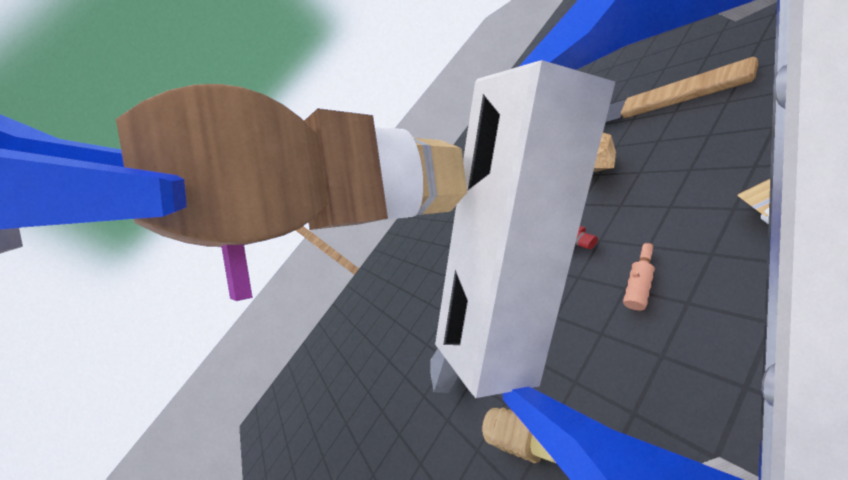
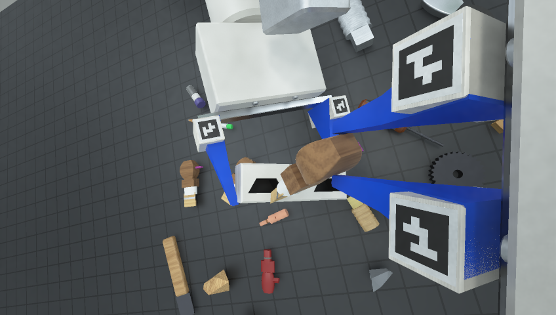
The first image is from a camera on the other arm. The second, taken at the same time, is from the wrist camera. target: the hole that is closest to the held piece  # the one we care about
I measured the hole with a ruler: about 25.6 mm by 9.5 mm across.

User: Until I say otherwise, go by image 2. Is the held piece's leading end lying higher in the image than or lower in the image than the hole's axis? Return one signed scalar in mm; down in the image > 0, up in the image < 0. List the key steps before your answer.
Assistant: Tip at [280, 194], hole at [266, 185]
Gap along the axis ≈ 4.0 mm
Pushed straight in, it lands at [278, 194]
Its miss has a component of 8.5 px down in the image
Scale that way ≈ 1.4 px/mm
Offset = 8.5 / 1.4 = 6.1 mm
=> 6.1
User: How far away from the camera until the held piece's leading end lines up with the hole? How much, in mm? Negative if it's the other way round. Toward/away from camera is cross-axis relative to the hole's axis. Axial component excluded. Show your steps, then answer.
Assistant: Image 2: tip at [280, 194], hole at [266, 185]
Image 1: tip at [456, 173], hole at [484, 144]
Let g be the gap along the axis, d the offset away from image 2's camera, and s the offset downward in image 2
s ≈ 6.0 mm
In image 2 it looks 9.5 mm out along the axis: 0.3 g + 0.95 d - 0.06 s = 9.5
In image 1 it looks 6.5 mm out along the axis: 0.85 g - 0.01 d + 0.52 s = 6.5
Solving: g = 4.1 mm, d = 9.1 mm
=> -9.1
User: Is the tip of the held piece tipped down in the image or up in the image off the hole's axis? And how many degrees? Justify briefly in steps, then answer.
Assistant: Tip at [280, 194]
50 mm back along its center line: [318, 165]
If it were straight, that would be at [316, 196]
The difference has a component of 31.2 px up in the image
At about 1.96 px/mm, that's 31.2 / 1.96 = 15.9 mm
Its tail end leans asin(15.9 / 50) = 19° that way, so its tip points down in the image
=> 19° down
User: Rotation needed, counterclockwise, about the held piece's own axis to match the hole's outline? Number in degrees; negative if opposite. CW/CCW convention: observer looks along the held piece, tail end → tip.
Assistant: -18
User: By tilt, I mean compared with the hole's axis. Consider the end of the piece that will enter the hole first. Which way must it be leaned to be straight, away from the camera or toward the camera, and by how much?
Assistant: Away from the camera, 3°
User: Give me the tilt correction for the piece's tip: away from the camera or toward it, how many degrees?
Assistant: Away from the camera, 3°
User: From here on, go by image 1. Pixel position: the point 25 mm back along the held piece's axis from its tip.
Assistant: [384, 173]
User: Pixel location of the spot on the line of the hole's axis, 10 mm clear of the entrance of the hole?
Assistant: [452, 139]
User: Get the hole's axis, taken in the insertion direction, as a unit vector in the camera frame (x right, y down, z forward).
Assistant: [0.92, 0.02, 0.39]
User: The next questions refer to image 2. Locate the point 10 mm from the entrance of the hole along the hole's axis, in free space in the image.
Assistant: [271, 185]
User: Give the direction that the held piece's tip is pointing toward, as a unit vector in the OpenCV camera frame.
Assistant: [-0.39, 0.42, 0.82]
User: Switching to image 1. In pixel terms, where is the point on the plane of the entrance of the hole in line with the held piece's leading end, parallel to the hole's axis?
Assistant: [468, 174]
